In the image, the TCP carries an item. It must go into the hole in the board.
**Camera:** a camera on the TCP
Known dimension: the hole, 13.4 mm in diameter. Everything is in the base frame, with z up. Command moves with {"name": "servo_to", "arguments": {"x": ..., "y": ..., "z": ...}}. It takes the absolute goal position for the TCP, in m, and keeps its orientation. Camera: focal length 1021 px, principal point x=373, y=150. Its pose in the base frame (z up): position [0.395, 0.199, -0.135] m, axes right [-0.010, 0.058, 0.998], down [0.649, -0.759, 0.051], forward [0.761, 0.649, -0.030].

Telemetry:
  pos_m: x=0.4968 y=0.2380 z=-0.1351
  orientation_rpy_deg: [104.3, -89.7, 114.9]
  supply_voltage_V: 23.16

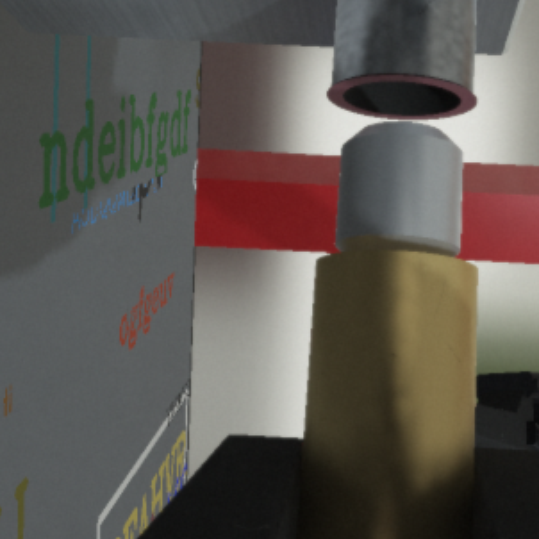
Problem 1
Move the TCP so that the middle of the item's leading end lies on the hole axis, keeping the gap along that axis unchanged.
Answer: {"name": "servo_to", "arguments": {"x": 0.5038, "y": 0.2415, "z": -0.1354}}
